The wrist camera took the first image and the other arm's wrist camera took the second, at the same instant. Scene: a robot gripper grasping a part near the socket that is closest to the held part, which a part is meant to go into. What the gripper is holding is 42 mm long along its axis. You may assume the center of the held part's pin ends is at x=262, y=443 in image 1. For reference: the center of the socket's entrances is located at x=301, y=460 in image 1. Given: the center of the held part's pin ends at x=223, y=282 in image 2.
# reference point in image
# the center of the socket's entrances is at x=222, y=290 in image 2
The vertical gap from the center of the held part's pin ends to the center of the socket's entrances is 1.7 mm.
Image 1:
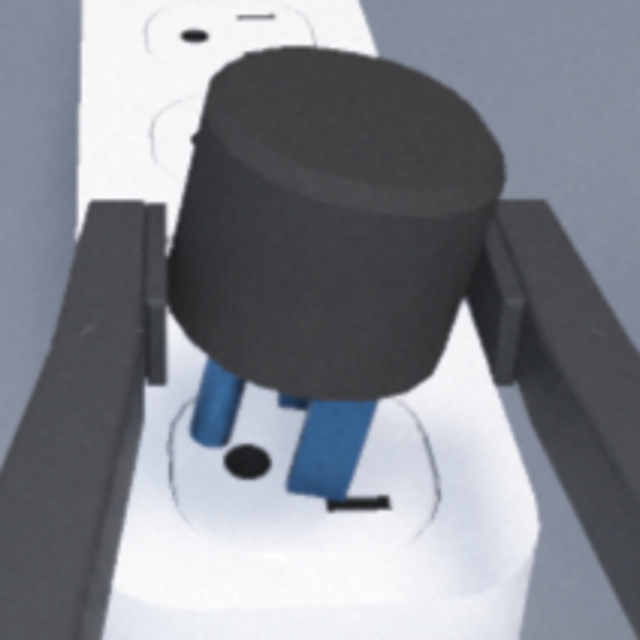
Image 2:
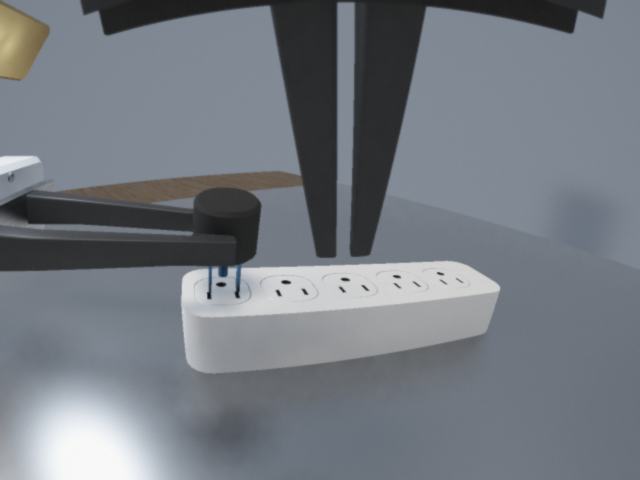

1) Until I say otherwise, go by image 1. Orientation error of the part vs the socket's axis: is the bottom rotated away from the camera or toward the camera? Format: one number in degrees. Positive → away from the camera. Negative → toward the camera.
-2
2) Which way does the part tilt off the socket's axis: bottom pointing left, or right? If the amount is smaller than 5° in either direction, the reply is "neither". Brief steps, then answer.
Bottom at x=262, y=443
30 mm back along its center line: x=328, y=217
If it were straight, that would be at x=272, y=216
The difference has a component of 55.5 px right
At about 10.28 px/mm, that's 55.5 / 10.28 = 5.4 mm
Its top leans asin(5.4 / 30) = 10° that way, so its bottom points left
Final answer: Left
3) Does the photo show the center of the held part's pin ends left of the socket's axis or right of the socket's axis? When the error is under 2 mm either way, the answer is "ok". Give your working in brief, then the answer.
Bottom at x=262, y=443, socket at x=301, y=460
Gap along the axis ≈ 1.7 mm
Pushed straight in, it lands at x=262, y=455
Its miss has a component of 39.7 px left
Scale that way ≈ 9.29 px/mm
Offset = 39.7 / 9.29 = 4.3 mm
Final answer: Left
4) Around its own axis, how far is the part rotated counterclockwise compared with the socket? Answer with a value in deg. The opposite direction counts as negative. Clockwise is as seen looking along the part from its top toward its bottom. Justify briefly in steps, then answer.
Across its bottom, its midline runs from x=188, y=433 to x=336, y=454
Matched to the socket, that would run from x=188, y=435 to x=336, y=451
So it's rolled about 3° clockwise
Final answer: -3
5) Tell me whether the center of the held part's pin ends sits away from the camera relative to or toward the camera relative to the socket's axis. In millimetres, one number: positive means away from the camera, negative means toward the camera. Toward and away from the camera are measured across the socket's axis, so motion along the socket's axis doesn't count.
0.2
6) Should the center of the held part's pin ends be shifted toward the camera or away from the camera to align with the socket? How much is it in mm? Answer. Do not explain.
Toward, 0.2 mm
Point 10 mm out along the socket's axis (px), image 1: x=306, y=390
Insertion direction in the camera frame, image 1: [0.00, 0.88, 0.48]
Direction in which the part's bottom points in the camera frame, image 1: [-0.19, 0.87, 0.45]
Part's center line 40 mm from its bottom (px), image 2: x=227, y=203
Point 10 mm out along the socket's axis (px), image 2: x=222, y=270
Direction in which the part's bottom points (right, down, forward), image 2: [-0.18, 0.86, 0.47]
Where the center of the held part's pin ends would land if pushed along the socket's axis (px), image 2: x=223, y=286
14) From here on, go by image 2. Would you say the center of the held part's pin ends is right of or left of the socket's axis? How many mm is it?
Right, 0.5 mm
